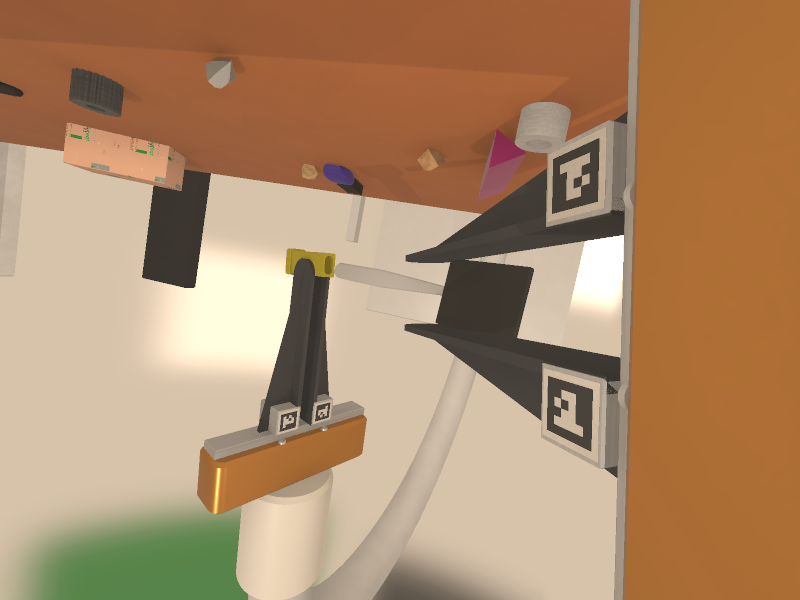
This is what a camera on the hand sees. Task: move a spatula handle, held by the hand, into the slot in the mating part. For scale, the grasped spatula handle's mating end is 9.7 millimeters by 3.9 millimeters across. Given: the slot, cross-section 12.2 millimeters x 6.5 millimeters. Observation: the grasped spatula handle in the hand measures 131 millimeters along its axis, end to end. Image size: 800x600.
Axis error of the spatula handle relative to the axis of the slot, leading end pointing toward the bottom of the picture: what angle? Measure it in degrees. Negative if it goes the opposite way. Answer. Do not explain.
-3
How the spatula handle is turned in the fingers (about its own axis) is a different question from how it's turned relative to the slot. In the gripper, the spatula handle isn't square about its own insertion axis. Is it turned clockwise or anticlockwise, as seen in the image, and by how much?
clockwise, 10°
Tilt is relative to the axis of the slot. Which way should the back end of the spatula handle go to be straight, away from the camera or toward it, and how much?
Away from the camera, 6 degrees.
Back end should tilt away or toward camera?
away
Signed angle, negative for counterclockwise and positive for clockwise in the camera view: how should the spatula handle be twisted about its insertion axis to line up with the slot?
-10°
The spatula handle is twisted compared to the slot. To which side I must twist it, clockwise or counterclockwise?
Counterclockwise
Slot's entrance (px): (328, 265)
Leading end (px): (336, 269)
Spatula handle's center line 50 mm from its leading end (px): (386, 279)
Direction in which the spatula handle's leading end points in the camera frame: [-0.66, -0.17, 0.73]
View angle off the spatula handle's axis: 33 deg
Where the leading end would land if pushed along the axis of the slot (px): (327, 268)
